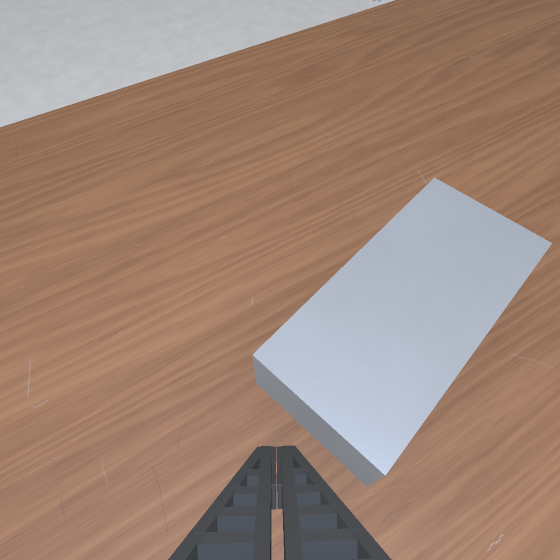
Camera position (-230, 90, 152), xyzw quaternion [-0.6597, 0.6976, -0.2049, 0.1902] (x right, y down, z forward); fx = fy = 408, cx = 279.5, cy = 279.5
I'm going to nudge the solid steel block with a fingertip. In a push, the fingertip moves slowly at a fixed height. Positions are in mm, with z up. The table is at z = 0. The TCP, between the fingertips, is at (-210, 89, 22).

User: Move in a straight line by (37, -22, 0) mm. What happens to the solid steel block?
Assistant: It slides, and turns clockwise by about 10° (seen from above).

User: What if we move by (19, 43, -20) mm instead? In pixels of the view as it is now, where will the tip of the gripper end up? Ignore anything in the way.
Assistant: (154, 415)
